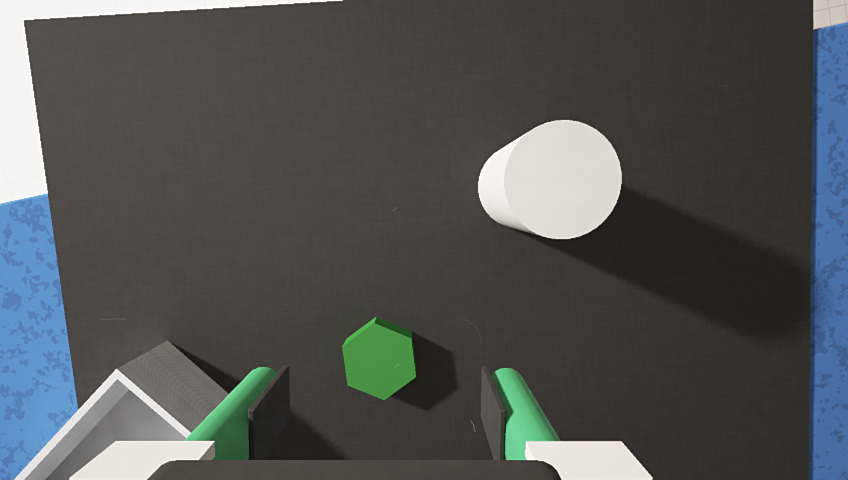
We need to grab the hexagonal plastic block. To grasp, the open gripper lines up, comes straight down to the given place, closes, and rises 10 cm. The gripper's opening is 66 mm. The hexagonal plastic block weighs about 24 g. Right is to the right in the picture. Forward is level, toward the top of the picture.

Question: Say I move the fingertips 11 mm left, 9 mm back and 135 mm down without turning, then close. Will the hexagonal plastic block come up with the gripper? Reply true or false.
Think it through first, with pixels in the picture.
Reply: Open fingertips: (333, 316) and (434, 316)
Their height above the table: 7 mm
Way in: clear.
The fingers overlap it by 9 mm from their tips.
They only catch its edge, so the first finger pushes it aside.
Answer: false

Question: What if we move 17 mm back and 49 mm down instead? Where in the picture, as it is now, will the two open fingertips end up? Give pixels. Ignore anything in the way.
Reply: (321, 380) and (465, 381)

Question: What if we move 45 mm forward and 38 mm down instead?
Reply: (312, 250) and (469, 251)
